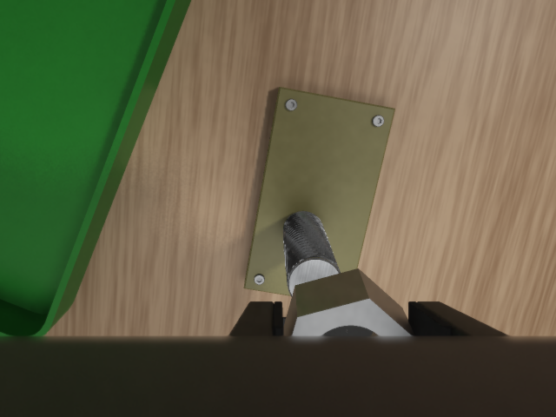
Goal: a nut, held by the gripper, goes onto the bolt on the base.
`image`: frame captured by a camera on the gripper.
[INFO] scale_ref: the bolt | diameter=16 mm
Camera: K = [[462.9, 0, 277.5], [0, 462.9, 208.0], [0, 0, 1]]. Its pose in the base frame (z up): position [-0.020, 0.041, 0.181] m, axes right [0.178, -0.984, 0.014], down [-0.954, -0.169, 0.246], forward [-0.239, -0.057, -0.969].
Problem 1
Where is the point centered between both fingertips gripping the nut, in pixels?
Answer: [345, 343]
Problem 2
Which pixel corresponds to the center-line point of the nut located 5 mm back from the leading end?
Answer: [343, 335]
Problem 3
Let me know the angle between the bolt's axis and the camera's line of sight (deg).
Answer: 24 degrees
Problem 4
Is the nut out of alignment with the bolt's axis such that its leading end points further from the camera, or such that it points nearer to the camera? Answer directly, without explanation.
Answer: nearer
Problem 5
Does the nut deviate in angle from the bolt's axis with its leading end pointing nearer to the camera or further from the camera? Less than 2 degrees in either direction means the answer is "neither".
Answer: nearer
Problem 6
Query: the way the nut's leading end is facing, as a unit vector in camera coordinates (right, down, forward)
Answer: [0.00, -0.33, 0.94]
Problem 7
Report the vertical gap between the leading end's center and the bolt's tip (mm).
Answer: 21.2 mm
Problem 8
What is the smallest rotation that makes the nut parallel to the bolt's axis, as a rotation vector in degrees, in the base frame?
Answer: [0, 5, 0]
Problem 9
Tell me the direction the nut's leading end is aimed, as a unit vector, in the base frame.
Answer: [0.09, 0.00, -1.00]
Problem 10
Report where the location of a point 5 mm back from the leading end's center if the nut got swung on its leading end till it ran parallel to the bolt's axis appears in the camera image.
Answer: [343, 333]
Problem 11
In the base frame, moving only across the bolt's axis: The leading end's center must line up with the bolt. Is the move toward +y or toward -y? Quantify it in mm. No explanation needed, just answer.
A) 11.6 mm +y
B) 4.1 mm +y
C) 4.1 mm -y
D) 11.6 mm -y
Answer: B
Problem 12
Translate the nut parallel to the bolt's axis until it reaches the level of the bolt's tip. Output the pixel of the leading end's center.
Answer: [329, 286]
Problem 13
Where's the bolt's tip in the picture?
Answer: [314, 284]
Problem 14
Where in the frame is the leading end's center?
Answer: [340, 322]
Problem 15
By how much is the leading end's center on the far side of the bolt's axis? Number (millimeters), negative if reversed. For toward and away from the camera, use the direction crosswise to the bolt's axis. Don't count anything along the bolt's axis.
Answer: 1.7
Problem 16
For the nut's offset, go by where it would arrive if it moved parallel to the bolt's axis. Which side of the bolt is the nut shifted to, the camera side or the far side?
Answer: The far side, 1.7 mm.
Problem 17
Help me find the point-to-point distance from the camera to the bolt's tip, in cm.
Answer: 13.1 cm
